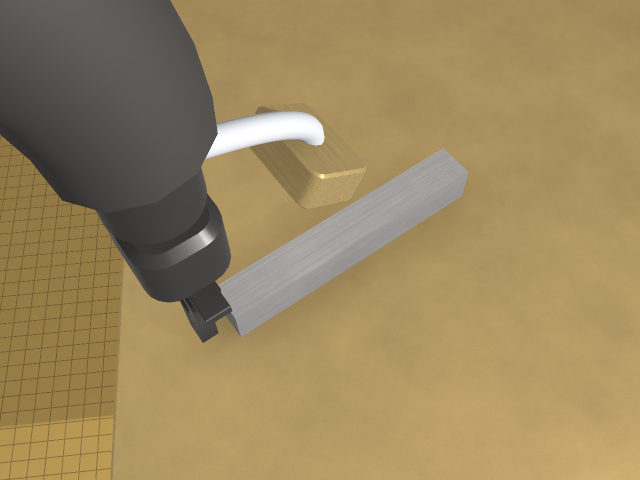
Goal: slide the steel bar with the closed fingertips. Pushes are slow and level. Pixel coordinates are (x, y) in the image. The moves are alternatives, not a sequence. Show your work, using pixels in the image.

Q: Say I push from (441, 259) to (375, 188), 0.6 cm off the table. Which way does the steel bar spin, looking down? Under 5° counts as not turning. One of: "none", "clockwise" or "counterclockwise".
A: Center of mass: (346, 238)
Looking along the push, its line passes 4.5 cm right of the center of mass.
Pushing on the right turns it counterclockwise.
Answer: counterclockwise

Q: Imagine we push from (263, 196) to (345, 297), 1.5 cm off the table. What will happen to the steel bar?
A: Center of mass: (346, 238)
Looking along the push, its line passes 2.7 cm right of the center of mass.
Pushing on the right turns it counterclockwise.
Answer: It slides, and turns counterclockwise by about 35° (seen from above).

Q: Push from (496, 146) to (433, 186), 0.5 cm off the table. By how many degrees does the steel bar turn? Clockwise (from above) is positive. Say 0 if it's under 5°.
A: Center of mass: (346, 238)
Looking along the push, its line passes 0.3 cm right of the center of mass.
That leaves almost no lever to turn it.
Answer: 0

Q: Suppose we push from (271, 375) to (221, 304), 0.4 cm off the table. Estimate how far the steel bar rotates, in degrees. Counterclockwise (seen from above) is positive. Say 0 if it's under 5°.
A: Center of mass: (346, 238)
Looking along the push, its line passes 9.2 cm left of the center of mass.
Pushing on the left turns it clockwise.
Answer: -16

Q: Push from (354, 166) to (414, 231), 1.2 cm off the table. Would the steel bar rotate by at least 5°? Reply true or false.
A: Center of mass: (346, 238)
Looking along the push, its line passes 4.2 cm left of the center of mass.
Pushing on the left turns it clockwise.
Answer: true

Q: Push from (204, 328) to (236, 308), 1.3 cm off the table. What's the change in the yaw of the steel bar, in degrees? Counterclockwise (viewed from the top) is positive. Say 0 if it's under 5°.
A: Center of mass: (346, 238)
The line of the push goes through the center of mass.
That leaves almost no lever to turn it.
Answer: 0
